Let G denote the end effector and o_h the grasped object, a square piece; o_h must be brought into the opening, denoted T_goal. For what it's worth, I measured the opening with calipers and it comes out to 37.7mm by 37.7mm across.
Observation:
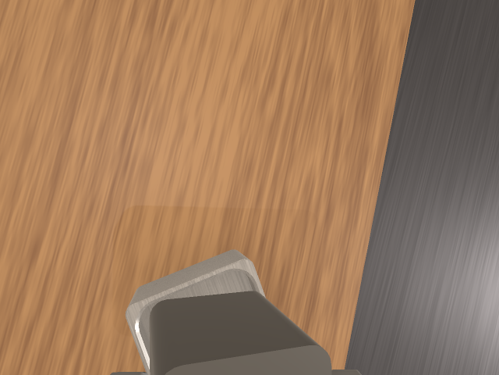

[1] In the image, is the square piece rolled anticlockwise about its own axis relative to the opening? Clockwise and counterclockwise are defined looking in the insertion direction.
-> no
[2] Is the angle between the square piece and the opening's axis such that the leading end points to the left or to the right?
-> left
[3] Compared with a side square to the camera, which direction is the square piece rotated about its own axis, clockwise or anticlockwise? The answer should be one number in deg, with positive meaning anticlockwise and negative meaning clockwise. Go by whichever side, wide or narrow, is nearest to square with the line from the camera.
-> -22
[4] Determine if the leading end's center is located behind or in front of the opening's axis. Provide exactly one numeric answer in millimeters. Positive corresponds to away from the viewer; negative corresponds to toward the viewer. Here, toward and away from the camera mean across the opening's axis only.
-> -2.0
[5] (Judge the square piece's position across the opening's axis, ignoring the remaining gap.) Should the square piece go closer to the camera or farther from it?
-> Farther
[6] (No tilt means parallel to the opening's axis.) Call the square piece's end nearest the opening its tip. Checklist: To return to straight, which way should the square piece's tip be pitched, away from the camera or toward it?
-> The tip should be pitched 4° away from the camera.
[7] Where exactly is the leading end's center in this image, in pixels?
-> [211, 354]
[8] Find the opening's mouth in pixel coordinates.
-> [211, 344]
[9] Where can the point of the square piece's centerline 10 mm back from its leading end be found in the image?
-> [218, 371]
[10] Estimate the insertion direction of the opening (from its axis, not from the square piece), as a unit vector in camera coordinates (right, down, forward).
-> [-0.20, 0.05, 0.98]
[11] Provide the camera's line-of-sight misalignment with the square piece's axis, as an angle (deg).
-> 27
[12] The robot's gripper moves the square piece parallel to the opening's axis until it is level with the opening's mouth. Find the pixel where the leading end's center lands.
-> [207, 338]
